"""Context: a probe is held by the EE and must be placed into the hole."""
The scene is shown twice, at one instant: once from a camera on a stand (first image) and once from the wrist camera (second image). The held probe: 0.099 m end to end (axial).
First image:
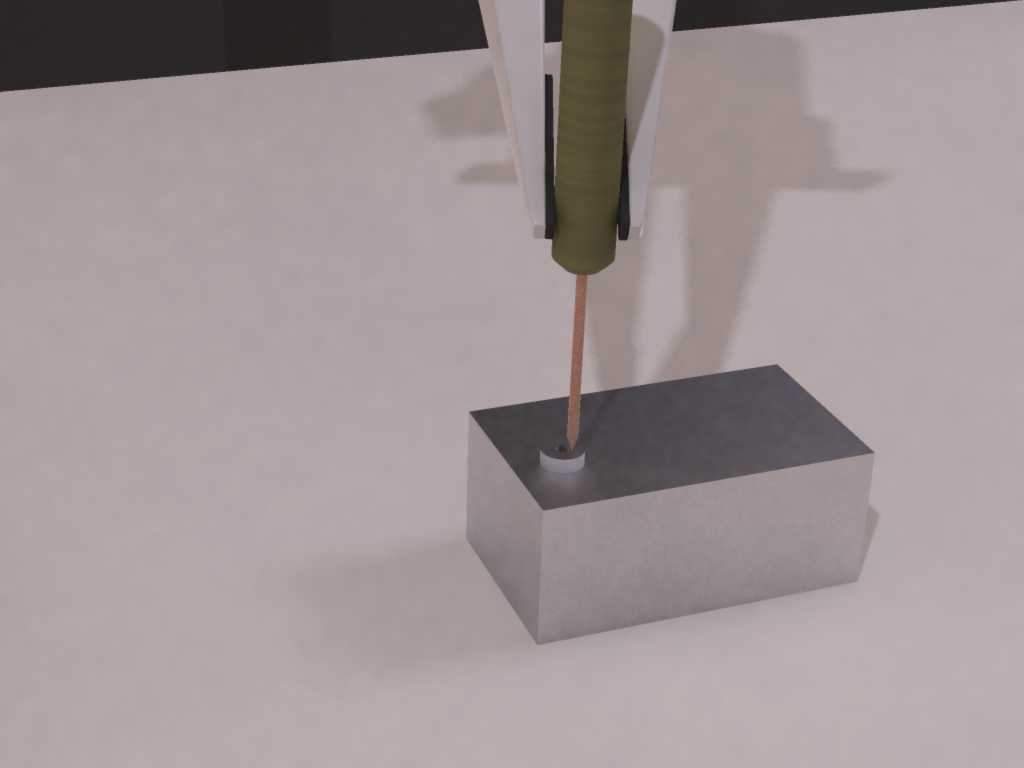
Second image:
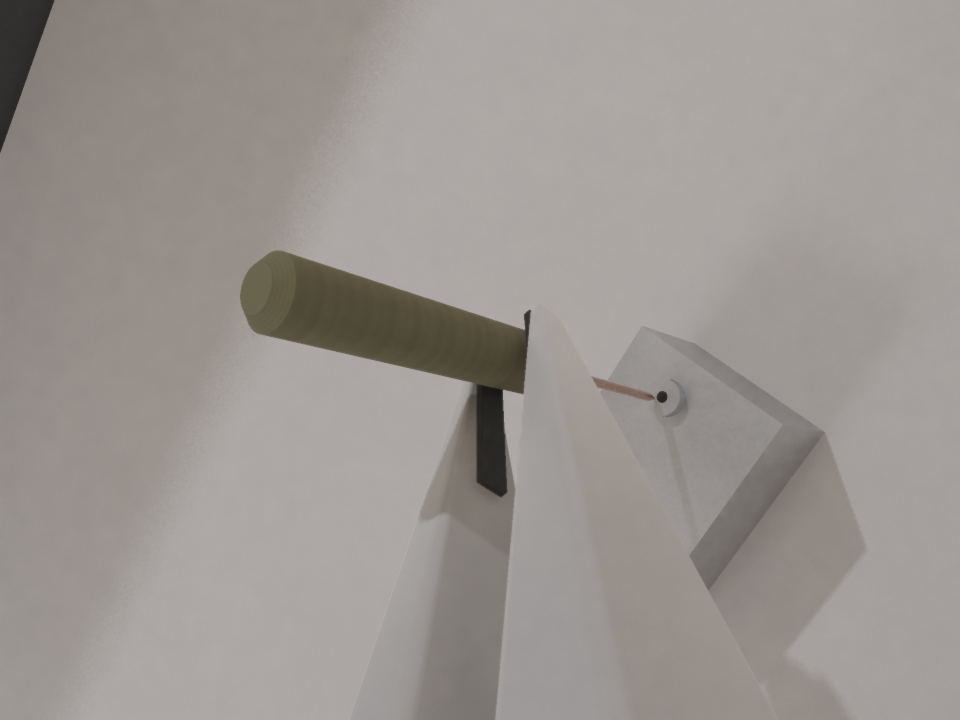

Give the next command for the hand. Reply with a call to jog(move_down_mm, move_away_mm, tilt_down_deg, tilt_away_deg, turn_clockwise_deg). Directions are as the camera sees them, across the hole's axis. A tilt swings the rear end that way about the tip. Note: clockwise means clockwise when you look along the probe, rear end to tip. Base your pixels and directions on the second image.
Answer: jog(-0.7, -1.6, 2, -3, 0)
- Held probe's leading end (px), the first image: [571, 449]
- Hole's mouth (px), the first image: [562, 448]
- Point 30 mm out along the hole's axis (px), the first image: [570, 297]
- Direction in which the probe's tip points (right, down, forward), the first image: [-0.03, 0.86, 0.52]
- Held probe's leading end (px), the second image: [654, 398]
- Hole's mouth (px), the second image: [662, 396]
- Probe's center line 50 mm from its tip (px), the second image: [508, 358]
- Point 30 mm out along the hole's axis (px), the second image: [588, 382]
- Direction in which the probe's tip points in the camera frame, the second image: [0.66, 0.17, 0.74]
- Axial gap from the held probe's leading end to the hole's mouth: 0.2 mm
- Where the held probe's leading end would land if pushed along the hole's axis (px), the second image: [654, 398]
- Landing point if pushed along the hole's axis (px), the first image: [571, 450]
